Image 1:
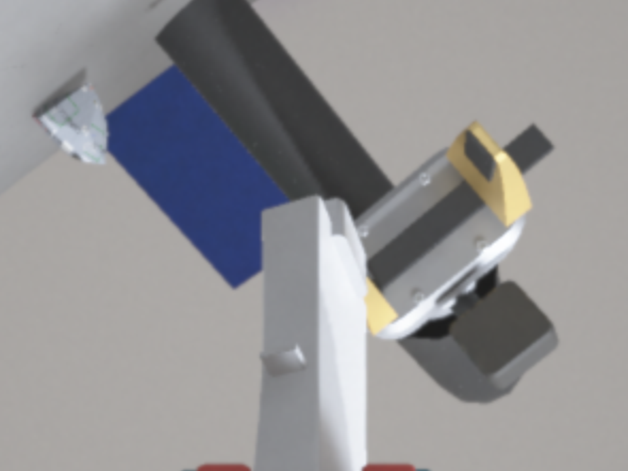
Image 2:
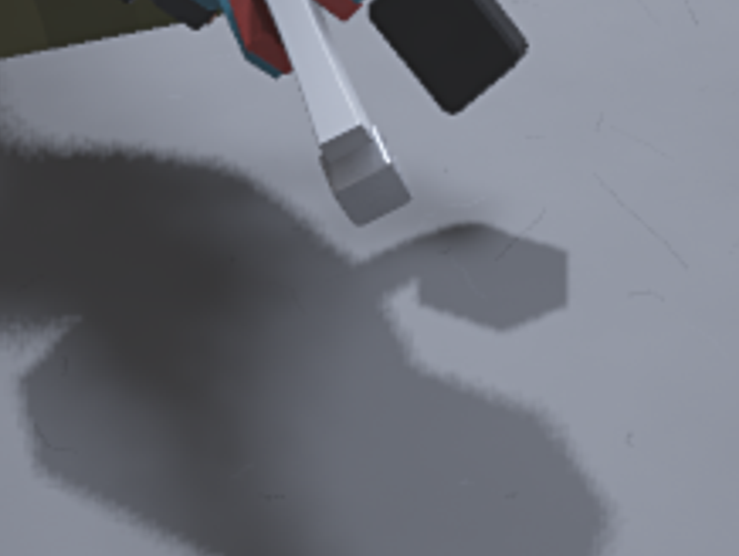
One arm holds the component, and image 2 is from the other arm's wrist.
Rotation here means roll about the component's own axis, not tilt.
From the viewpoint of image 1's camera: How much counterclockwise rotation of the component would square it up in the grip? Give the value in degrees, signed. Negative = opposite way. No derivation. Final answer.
-20
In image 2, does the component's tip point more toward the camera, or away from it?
toward
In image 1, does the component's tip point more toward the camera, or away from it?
away
